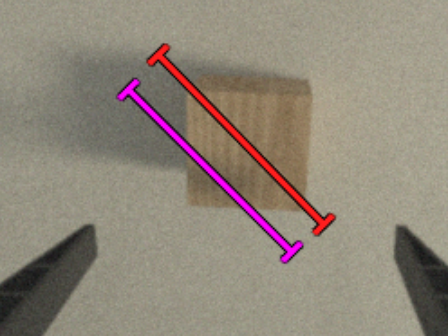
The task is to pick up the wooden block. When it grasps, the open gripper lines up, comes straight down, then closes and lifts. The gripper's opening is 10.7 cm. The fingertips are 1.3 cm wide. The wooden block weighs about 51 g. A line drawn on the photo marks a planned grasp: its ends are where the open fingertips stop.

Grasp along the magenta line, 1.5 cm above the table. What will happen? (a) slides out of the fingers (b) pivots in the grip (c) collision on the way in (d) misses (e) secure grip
a
